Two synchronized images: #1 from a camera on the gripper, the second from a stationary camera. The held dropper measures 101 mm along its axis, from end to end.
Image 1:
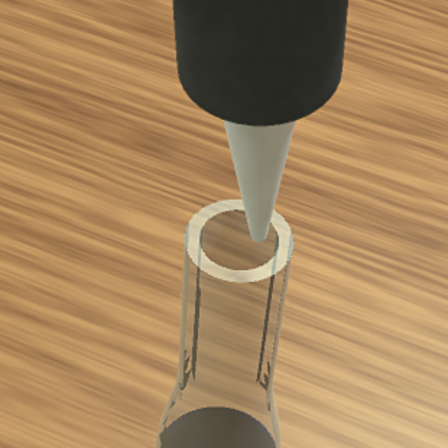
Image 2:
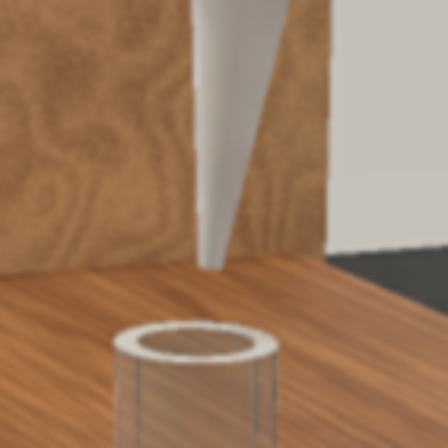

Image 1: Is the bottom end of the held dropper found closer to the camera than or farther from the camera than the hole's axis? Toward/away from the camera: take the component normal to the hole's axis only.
closer

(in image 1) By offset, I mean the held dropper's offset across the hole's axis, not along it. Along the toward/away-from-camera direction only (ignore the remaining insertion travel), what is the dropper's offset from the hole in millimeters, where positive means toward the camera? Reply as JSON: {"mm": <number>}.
{"mm": 4.4}

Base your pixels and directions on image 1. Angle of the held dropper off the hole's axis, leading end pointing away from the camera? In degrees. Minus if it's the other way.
+5

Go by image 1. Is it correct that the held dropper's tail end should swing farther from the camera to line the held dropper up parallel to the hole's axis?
yes

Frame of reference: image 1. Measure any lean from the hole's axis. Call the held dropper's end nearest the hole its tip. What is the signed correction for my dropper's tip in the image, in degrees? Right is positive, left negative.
-4°

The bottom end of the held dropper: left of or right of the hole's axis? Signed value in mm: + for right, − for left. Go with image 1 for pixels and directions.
+2.7

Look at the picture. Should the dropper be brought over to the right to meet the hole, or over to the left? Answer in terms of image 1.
left
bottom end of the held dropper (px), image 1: (258,235)
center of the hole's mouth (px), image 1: (239,239)
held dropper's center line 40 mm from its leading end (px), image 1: (260,23)
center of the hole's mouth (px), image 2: (196,341)
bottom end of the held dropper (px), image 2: (210,266)
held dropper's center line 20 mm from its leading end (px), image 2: (234,55)
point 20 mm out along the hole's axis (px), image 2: (196,130)
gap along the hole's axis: 6.3 mm
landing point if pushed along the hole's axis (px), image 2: (210,330)
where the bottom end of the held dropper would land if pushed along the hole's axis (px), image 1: (255,264)

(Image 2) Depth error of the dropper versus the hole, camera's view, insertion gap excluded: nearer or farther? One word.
farther

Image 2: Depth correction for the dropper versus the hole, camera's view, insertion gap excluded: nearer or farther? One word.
nearer
